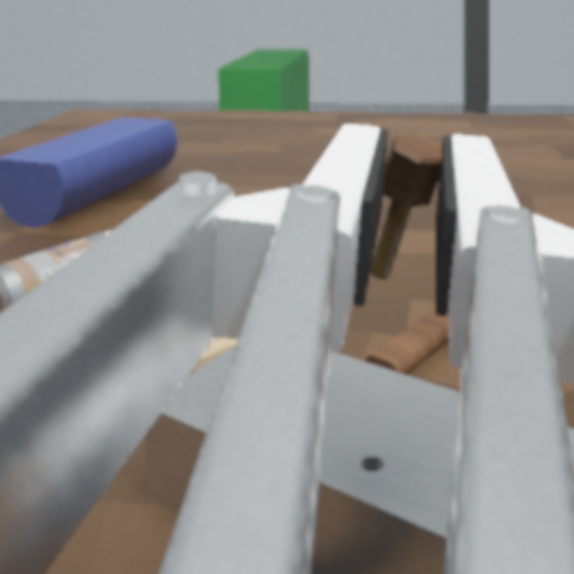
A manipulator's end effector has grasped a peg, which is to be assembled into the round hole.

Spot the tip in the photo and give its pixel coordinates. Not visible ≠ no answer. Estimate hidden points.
(380, 272)
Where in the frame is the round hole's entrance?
(372, 463)
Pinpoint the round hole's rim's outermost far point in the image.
(372, 456)
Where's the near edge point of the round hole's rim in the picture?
(372, 472)
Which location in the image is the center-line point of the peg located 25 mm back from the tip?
(415, 159)
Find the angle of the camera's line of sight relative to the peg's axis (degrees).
54°
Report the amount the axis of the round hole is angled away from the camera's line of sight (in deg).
55°
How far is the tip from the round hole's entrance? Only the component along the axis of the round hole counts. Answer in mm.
37 mm
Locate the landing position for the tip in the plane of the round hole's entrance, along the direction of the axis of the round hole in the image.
(381, 453)
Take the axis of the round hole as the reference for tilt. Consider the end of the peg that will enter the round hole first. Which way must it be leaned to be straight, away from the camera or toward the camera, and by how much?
Toward the camera, 15°
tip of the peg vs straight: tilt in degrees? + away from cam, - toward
+15°
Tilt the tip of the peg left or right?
Right
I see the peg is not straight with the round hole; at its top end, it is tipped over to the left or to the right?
It is tipped to the right.
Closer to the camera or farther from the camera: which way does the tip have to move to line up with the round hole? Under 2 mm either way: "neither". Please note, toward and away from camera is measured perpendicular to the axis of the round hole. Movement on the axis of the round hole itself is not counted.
Closer
